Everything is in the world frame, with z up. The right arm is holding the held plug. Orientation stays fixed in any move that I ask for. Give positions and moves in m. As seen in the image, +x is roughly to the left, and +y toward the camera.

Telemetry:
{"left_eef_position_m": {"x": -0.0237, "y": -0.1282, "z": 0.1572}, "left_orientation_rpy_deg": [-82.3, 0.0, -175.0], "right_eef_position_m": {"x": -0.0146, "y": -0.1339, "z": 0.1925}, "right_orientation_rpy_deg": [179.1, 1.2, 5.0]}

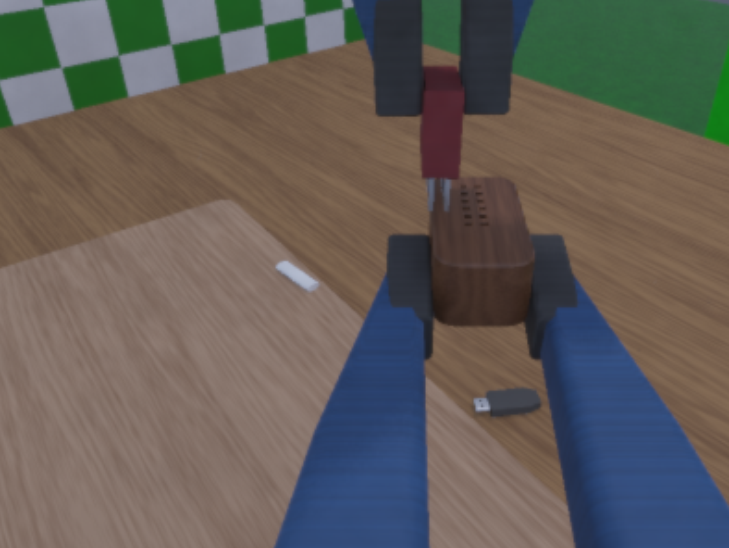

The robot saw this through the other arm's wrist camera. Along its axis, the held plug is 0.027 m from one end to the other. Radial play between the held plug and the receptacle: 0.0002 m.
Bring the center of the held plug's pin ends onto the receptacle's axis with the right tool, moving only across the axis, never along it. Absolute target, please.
{"x": -0.0231, "y": -0.1318, "z": 0.1925}
